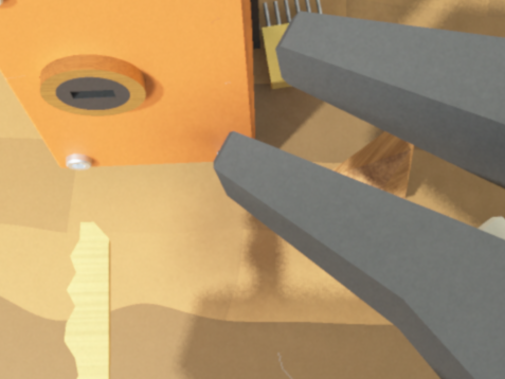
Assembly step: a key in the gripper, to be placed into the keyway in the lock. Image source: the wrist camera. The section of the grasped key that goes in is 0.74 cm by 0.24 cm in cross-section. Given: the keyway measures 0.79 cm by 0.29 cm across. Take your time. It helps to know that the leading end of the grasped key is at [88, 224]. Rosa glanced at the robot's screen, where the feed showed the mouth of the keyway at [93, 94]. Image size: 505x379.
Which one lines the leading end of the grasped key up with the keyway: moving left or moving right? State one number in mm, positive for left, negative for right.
-0.3

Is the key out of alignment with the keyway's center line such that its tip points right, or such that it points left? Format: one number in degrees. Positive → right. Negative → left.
-1

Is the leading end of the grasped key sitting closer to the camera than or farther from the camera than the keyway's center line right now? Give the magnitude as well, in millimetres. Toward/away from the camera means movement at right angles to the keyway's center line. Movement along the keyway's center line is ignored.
closer, 1.2 mm

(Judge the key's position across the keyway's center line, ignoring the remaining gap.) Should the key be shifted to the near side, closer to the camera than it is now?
No

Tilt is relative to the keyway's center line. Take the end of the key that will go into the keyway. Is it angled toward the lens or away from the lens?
Toward the lens

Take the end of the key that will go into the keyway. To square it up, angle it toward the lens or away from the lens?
Away from the lens
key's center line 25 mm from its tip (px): [86, 370]
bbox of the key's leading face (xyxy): [80, 221, 95, 226]
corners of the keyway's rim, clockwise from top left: [69, 91], [113, 89], [116, 96], [73, 98]
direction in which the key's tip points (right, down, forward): [-0.03, -0.97, 0.25]
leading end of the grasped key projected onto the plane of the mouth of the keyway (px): [91, 91]
